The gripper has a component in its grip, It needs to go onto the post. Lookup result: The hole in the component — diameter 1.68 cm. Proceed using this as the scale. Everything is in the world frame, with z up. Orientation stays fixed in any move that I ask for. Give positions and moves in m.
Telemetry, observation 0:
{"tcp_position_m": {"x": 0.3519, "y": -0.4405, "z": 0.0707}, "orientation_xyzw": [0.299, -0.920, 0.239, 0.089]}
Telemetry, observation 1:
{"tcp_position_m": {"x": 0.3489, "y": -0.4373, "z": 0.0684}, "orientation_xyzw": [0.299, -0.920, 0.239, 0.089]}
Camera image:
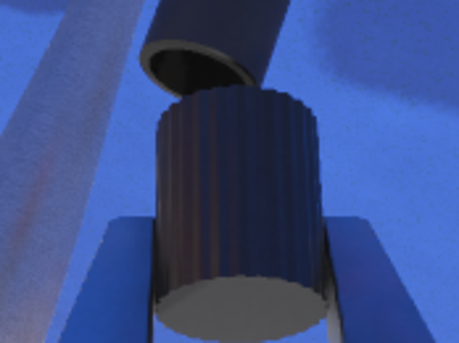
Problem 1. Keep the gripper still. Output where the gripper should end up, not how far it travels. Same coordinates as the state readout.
{"x": 0.3489, "y": -0.4373, "z": 0.0684}
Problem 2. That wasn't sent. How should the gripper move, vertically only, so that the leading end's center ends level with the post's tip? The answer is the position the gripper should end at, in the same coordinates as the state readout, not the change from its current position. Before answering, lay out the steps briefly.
Now at {"x": 0.3489, "y": -0.4373, "z": 0.0684}
Move by {"x": 0.0000, "y": 0.0000, "z": -0.0055}
x: 0.3489 + 0.0000 = 0.3489
y: -0.4373 + 0.0000 = -0.4373
z: 0.0684 - 0.0055 = 0.0629
=> {"x": 0.3489, "y": -0.4373, "z": 0.0629}
